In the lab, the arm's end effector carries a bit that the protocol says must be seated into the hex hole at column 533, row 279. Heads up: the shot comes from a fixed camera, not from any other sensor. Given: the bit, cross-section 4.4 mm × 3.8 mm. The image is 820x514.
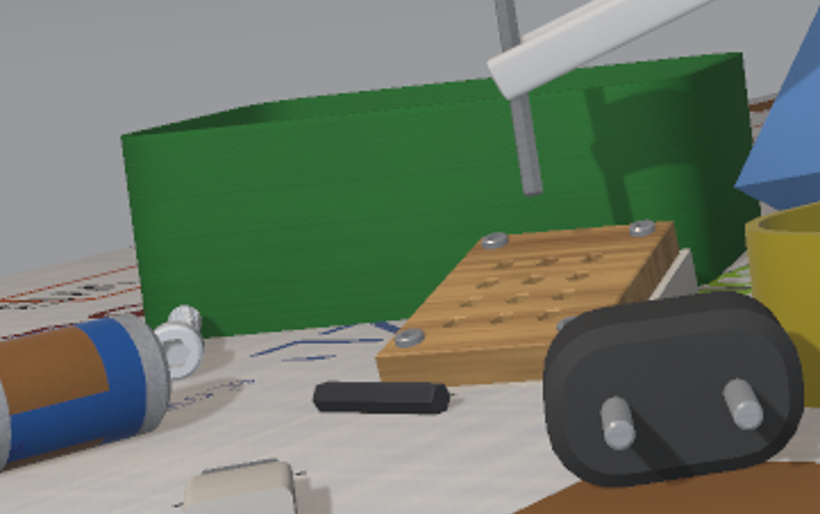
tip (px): [533, 194]
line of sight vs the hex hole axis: 69°
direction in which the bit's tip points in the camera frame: [0.19, 0.96, -0.22]
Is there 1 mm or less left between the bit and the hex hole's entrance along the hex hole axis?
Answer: no
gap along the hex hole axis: 19.1 mm
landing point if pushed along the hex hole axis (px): [552, 277]
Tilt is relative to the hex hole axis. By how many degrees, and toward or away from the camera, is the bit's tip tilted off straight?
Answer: 29 degrees, toward the camera.
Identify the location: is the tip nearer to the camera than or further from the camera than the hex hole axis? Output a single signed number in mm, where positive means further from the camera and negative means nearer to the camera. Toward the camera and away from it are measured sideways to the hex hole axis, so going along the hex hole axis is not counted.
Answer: -1.7
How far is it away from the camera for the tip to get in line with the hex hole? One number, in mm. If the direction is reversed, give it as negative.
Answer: 1.7
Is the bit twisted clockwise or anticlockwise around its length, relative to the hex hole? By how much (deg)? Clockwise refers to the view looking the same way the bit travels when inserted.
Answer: Hard to tell from this view: somewhere between 16° clockwise and 33° anticlockwise. A closer look or another angle would help.
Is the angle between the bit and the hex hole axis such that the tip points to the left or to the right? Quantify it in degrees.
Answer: 4° left
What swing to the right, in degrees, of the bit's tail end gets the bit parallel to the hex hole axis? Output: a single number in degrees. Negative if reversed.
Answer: -4
